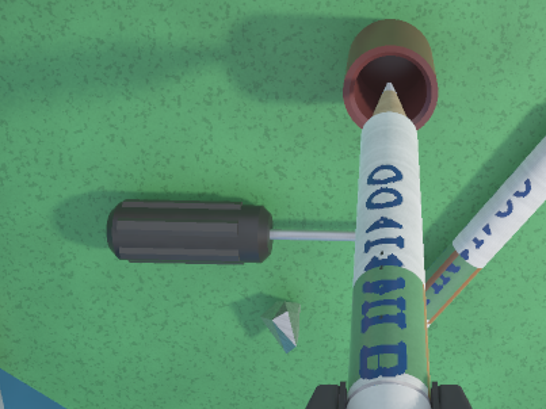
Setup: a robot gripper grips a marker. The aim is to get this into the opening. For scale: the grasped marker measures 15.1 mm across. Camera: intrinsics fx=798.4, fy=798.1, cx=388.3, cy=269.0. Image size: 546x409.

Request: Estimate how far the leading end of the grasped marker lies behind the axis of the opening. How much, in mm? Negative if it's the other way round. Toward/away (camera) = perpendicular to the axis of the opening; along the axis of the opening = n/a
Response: -3.1

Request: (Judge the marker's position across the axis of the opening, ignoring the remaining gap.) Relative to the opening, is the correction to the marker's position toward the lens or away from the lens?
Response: Away from the lens

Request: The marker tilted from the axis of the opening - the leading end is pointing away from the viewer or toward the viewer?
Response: toward

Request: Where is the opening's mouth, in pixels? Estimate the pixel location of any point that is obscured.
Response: (390, 93)

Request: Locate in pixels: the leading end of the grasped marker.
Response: (389, 84)

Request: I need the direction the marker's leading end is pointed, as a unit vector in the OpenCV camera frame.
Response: [0.00, -0.64, 0.77]

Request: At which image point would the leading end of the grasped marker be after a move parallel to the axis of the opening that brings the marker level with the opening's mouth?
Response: (389, 83)
